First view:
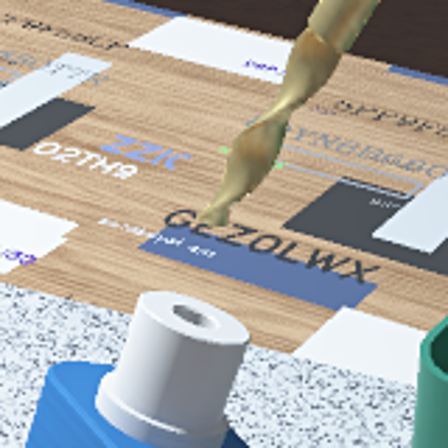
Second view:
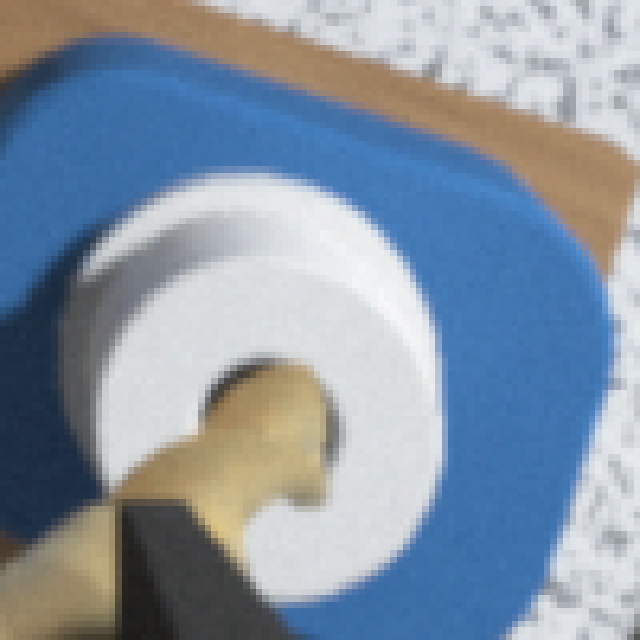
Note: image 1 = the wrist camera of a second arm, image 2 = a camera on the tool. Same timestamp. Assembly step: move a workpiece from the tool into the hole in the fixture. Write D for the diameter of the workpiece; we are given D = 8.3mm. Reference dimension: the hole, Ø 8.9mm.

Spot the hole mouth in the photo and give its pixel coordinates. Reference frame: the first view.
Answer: [195, 316]

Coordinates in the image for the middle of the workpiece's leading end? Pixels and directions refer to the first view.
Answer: [211, 220]

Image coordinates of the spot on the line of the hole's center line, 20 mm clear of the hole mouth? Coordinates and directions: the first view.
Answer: [229, 219]

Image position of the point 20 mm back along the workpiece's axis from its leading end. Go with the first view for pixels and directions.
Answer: [267, 131]

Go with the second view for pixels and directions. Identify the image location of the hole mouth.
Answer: [265, 430]

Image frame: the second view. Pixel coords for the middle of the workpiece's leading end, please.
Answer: [294, 430]

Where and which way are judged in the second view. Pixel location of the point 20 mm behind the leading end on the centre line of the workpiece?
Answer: [217, 502]

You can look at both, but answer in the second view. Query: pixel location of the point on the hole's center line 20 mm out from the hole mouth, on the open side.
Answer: [289, 510]

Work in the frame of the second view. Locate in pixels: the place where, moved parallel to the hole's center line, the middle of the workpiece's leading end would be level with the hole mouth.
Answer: [271, 360]

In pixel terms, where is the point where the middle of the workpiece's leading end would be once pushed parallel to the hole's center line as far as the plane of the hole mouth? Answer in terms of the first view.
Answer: [179, 316]

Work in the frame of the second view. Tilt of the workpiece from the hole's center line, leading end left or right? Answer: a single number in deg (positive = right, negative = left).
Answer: 16

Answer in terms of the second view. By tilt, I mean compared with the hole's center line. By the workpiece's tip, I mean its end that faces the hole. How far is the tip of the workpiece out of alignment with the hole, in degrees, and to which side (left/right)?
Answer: 16 degrees, right

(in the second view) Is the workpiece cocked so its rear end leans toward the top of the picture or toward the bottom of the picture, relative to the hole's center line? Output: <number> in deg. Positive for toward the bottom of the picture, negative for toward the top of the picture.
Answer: -1

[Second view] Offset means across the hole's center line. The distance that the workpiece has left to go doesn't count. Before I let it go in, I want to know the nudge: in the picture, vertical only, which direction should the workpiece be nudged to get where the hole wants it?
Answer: Down

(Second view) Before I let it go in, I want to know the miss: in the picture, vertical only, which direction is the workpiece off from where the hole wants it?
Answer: Up
